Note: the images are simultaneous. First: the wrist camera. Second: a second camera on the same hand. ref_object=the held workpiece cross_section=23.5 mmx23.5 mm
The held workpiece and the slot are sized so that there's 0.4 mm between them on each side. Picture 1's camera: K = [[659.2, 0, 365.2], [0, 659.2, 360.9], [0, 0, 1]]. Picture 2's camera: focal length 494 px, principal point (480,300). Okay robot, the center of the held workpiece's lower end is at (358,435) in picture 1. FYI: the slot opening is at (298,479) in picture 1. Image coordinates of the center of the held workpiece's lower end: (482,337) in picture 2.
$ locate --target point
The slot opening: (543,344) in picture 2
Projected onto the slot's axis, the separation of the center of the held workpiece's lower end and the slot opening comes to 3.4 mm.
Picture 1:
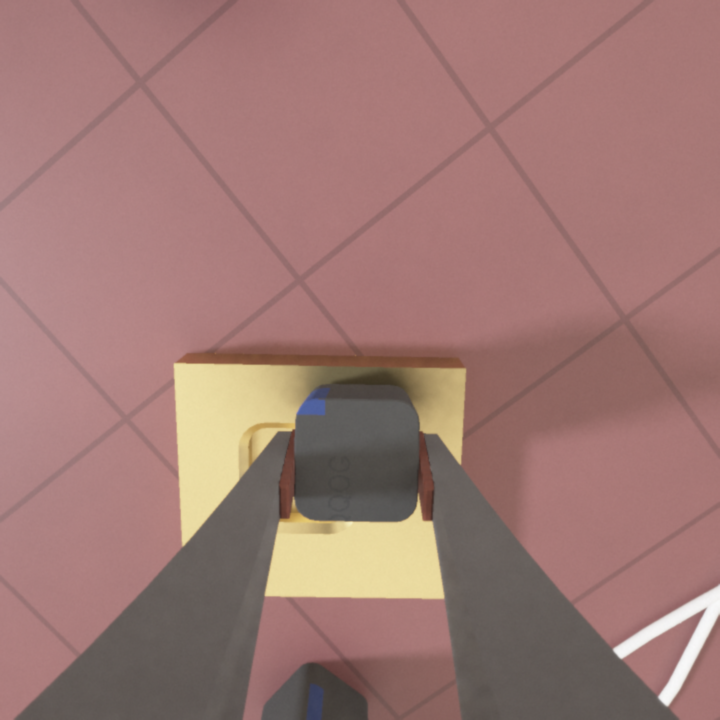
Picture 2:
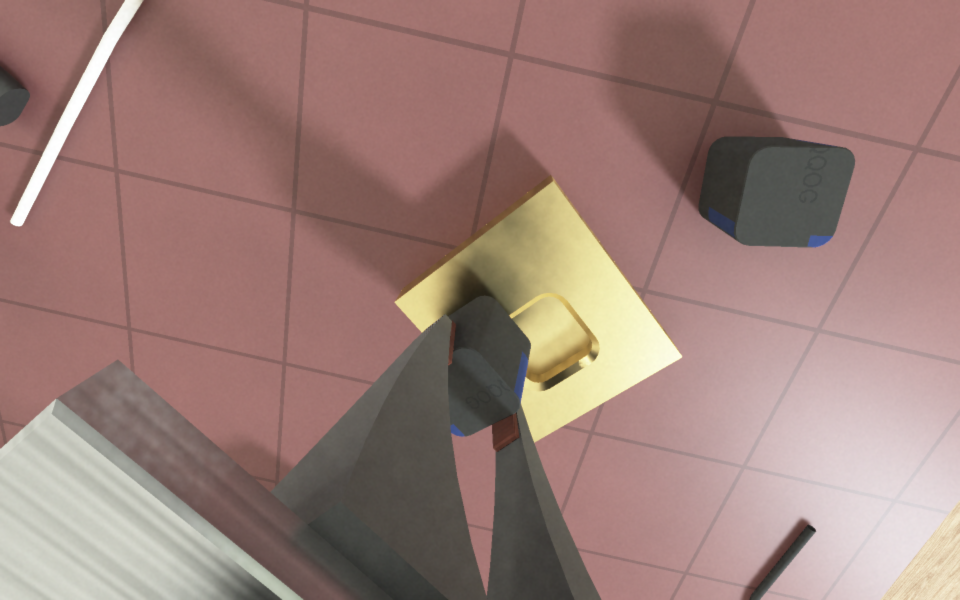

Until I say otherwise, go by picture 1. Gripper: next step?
Swing the held workpiece's rear end 9° farther from the camera, pivoting on its leading end. Move the held workpiece 12.5 mm left and 14.1 mm farther from the camera. Then push it straight in.

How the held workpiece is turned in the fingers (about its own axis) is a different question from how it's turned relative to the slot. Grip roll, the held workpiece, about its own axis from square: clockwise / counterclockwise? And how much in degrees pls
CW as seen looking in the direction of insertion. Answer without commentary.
0°

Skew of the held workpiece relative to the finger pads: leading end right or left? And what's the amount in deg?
Right, 1°
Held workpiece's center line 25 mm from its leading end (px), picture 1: (356,459)
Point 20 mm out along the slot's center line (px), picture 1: (289,517)
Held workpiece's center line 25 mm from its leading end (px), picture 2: (464,390)
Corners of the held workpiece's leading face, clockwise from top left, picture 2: (429,328), (488,289), (537,348), (477,381)
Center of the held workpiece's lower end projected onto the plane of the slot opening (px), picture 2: (483,332)
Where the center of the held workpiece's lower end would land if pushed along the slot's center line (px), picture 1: (358,430)

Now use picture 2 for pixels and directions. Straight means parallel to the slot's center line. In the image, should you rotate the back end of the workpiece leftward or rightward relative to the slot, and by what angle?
Rightward, 7°

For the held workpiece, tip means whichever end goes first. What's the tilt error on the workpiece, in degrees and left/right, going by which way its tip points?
7° right
